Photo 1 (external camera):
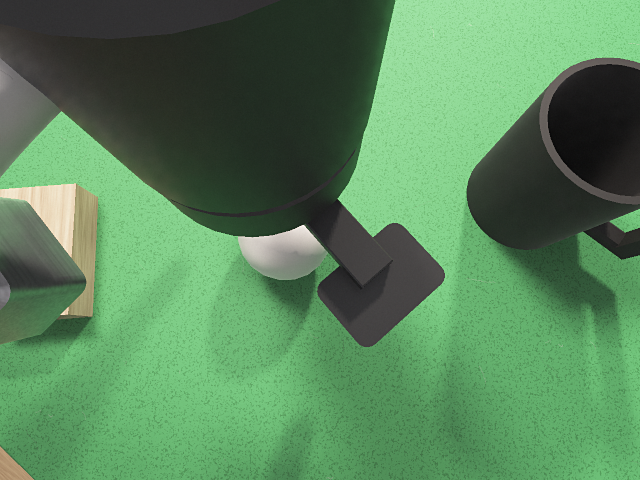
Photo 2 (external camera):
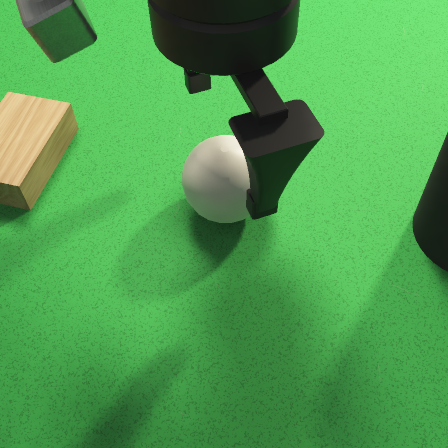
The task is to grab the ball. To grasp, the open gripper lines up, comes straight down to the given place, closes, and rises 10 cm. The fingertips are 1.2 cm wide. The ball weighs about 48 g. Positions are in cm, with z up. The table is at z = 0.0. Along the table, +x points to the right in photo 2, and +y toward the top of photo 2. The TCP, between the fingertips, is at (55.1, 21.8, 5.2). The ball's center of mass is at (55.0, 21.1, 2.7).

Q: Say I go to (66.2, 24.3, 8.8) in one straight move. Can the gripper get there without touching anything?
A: No
